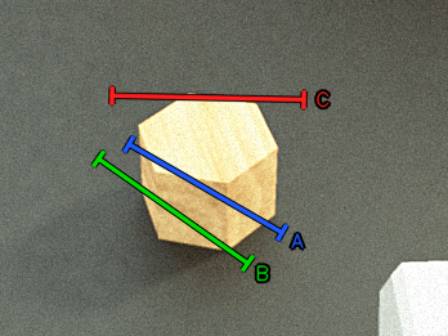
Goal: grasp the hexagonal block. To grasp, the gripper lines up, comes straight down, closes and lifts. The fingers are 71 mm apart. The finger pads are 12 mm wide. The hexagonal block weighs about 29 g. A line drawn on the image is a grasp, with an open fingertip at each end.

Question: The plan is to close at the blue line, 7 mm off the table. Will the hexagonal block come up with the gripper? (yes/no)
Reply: yes
